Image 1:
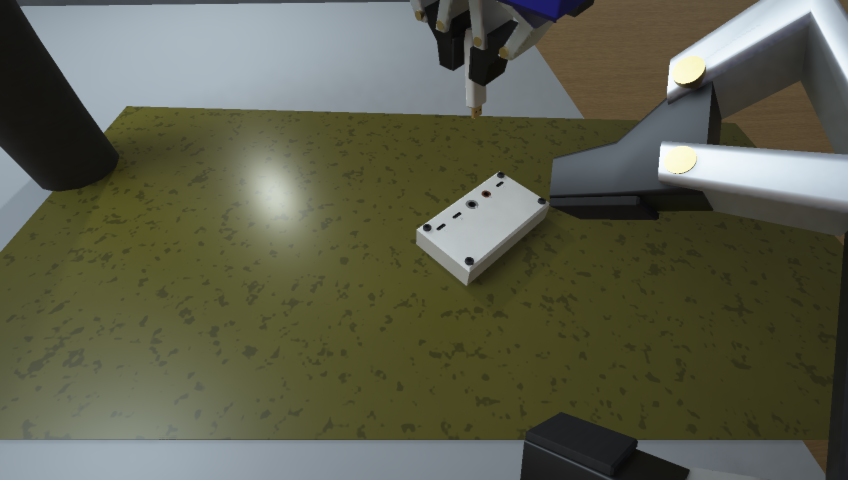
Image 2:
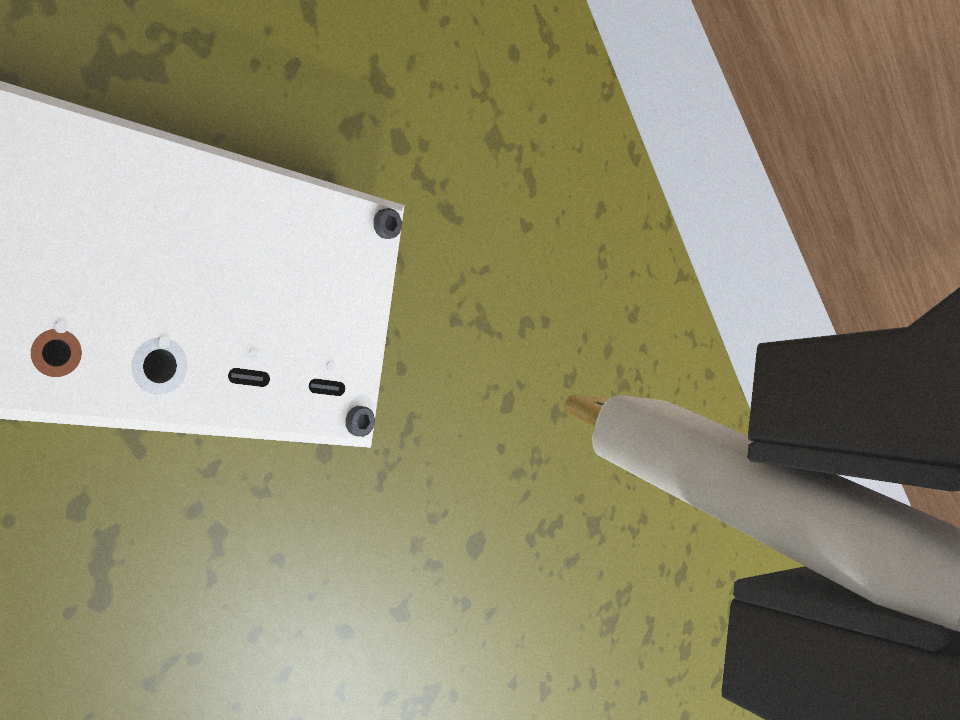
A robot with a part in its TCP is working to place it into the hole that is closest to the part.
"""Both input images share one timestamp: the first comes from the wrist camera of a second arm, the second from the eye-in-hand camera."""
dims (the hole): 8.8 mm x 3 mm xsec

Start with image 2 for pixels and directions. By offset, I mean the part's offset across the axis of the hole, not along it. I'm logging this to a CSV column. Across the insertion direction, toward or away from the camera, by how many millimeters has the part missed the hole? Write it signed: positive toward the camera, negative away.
1.7
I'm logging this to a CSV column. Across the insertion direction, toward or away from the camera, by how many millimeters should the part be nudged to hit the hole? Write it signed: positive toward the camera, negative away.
-1.7
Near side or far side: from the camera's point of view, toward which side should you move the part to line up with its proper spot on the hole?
Far side
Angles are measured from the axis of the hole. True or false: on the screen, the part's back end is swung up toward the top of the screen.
False
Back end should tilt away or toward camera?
away
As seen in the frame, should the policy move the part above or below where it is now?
Below
